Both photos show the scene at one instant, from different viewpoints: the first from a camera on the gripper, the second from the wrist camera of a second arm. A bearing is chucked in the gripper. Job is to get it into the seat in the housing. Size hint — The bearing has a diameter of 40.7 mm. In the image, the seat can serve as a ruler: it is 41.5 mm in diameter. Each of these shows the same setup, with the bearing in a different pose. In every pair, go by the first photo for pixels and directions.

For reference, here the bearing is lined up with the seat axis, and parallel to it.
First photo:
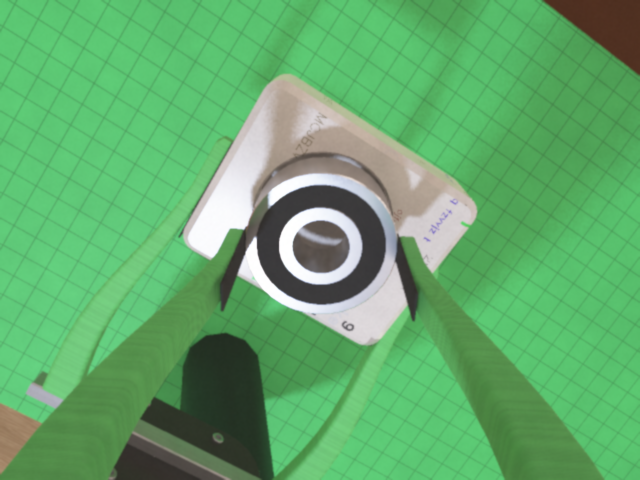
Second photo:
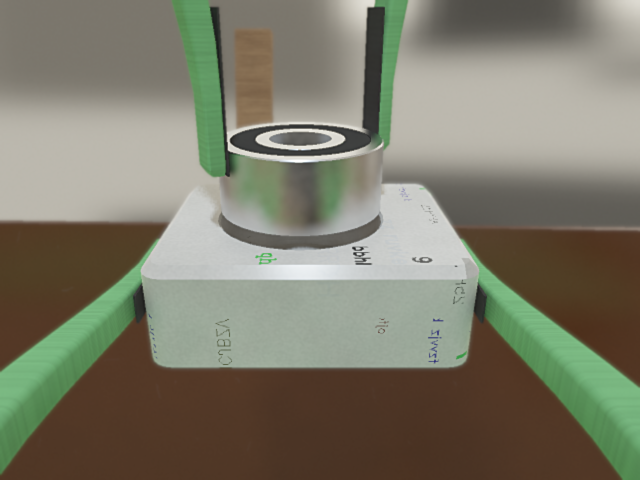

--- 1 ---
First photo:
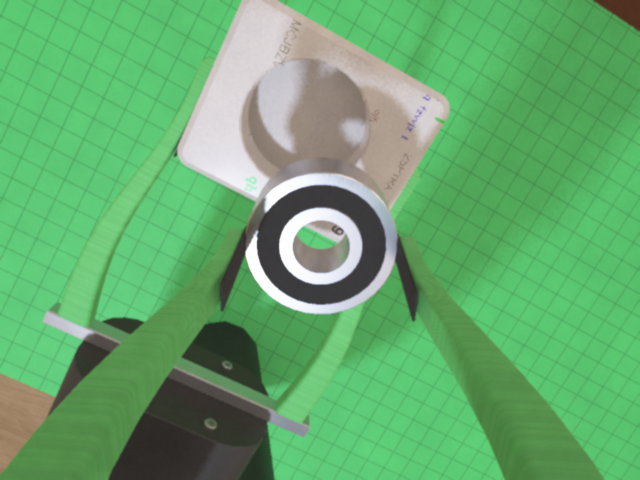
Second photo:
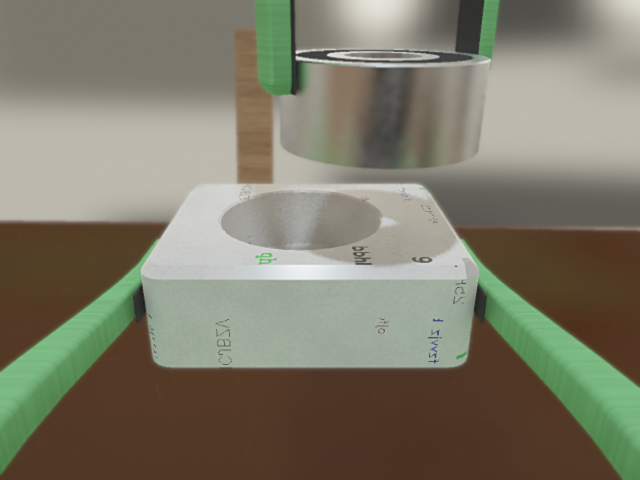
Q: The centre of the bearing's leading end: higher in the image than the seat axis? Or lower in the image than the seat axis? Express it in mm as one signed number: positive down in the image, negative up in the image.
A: 25
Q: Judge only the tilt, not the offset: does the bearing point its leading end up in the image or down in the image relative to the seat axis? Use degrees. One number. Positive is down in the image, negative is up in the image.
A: 0
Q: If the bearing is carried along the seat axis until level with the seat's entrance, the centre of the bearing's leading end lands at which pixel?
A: (321, 200)
